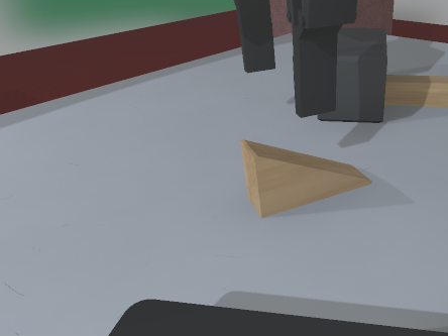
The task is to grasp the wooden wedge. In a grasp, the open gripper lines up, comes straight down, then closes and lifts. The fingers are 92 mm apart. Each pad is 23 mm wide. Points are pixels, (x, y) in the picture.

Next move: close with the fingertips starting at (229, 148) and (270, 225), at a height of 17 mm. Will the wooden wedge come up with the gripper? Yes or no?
Yes
